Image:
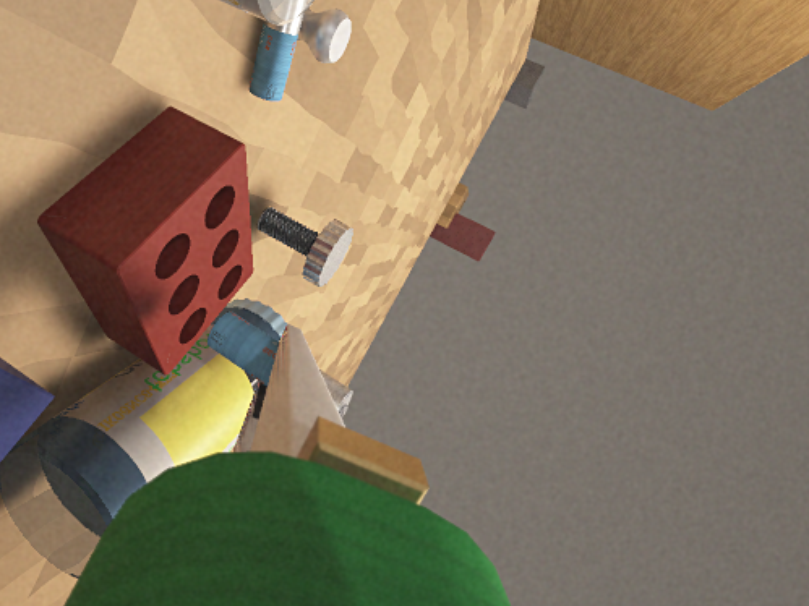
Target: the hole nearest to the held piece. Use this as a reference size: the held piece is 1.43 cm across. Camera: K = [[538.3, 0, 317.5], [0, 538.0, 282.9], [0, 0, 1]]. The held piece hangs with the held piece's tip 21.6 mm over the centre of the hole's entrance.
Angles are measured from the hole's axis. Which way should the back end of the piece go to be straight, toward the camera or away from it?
Away from the camera, by 4°.

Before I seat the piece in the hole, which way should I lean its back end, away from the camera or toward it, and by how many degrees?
Away from the camera, by 4 degrees.

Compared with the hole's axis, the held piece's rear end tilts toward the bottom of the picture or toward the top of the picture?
down

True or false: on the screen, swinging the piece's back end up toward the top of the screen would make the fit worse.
False
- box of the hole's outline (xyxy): [168, 274, 199, 315]
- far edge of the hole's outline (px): [192, 300]
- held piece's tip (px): [220, 328]
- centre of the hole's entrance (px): [184, 294]
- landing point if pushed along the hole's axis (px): [171, 298]

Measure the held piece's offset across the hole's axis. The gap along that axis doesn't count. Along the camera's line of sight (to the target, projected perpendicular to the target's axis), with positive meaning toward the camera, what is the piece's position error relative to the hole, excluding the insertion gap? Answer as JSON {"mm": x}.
{"mm": 7}
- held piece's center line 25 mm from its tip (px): [278, 367]
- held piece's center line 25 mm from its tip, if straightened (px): [281, 366]
